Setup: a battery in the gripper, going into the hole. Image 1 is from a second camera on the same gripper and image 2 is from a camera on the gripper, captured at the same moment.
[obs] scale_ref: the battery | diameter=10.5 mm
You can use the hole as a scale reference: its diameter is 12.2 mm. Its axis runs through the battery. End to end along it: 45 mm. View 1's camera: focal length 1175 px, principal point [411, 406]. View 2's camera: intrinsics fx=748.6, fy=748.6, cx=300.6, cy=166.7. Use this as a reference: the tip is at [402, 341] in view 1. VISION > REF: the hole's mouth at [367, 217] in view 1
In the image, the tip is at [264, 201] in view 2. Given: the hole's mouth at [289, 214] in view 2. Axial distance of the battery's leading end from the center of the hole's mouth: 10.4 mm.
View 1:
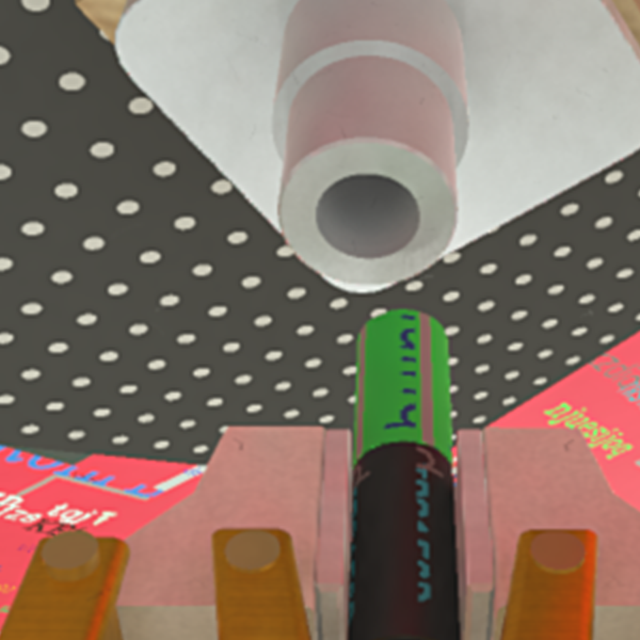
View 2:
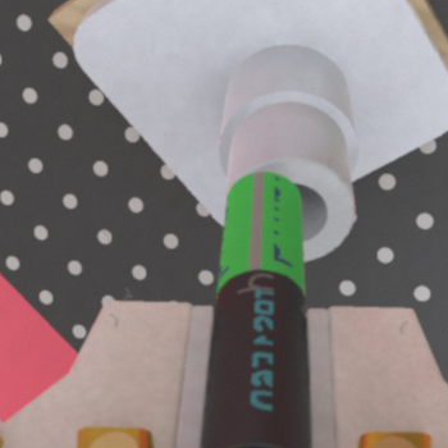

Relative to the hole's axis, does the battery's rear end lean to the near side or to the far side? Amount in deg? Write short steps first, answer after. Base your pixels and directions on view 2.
Tip at [264, 201]
30 mm back along its center line: [258, 365]
If it were straight, that would be at [258, 365]
The difference has a component of 0.0 px to the far side
At about 6.48 px/mm, that's 0.0 / 6.48 = 0.0 mm
Its rear end leans asin(0.0 / 30) = 0° that way
Final answer: 0 degrees

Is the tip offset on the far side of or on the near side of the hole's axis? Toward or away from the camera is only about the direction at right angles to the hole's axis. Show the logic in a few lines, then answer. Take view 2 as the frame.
View 2: tip at [264, 201], hole at [289, 214]
View 1: tip at [402, 341], hole at [367, 217]
Let g be the gap along the axis, d the offset away from view 2's camera, and s the offset to the right in view 2
s ≈ -3.8 mm
In view 2 it looks -1.9 mm out along the axis: 0.6 g + 0.8 d + 0.02 s = -1.9
In view 1 it looks 14.1 mm out along the axis: 0.59 g - 0.8 d + 0.05 s = 14.1
Solving: g = 10.5 mm, d = -10.1 mm
Final answer: near side

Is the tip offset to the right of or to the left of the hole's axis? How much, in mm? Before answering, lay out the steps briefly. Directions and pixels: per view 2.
Tip at [264, 201], hole at [289, 214]
Gap along the axis ≈ 10.4 mm
Pushed straight in, it lands at [265, 161]
Its miss has a component of 24.4 px left
Scale that way ≈ 6.42 px/mm
Offset = 24.4 / 6.42 = 3.8 mm
Final answer: left, 3.8 mm

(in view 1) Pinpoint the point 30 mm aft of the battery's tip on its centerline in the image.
[403, 547]

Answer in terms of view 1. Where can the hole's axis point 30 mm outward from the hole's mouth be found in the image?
[362, 400]

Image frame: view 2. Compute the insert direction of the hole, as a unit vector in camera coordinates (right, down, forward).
[-0.02, -0.55, 0.84]

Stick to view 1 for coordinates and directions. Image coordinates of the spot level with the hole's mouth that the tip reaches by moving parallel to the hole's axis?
[402, 284]
